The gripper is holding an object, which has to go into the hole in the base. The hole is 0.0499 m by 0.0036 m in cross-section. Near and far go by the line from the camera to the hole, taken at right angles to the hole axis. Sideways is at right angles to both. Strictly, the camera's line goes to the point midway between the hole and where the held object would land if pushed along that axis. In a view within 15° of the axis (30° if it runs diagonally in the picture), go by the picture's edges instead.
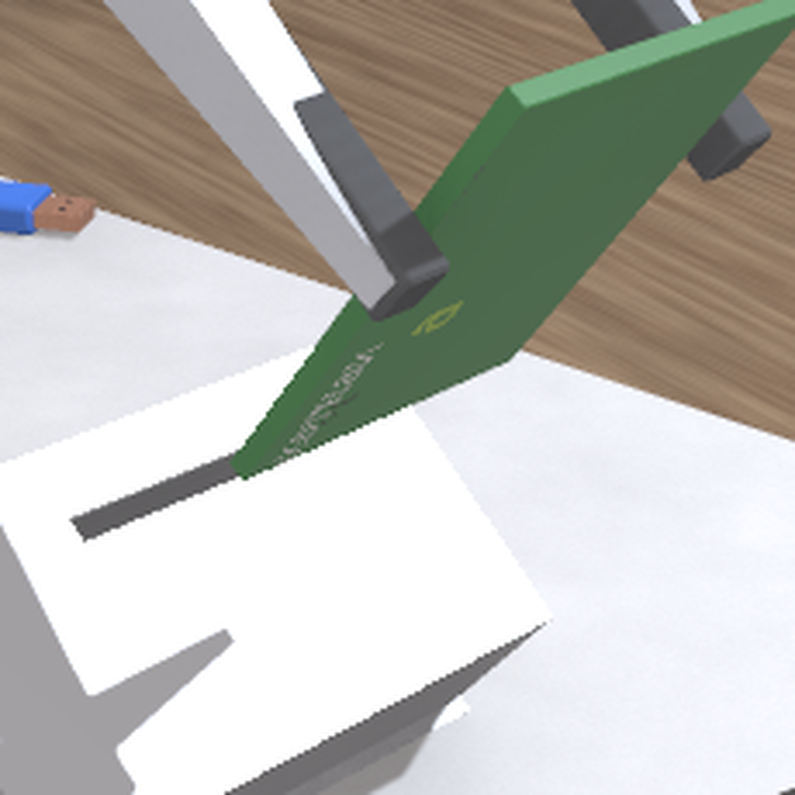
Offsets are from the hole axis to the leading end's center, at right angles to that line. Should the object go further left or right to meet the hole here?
left
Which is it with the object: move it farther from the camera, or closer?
Move it farther from the camera, 10 mm.
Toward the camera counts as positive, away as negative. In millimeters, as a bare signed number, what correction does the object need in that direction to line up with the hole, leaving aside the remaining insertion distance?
-10
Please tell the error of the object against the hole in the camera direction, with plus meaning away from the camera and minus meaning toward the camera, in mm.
-10 mm
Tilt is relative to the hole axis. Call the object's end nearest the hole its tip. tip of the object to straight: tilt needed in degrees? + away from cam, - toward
+2°
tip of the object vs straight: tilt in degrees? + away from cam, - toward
-2°
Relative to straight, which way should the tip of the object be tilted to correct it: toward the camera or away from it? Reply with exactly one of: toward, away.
away
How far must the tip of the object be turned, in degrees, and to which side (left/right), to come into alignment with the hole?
2 degrees, left
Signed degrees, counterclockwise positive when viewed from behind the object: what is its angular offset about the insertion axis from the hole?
+2
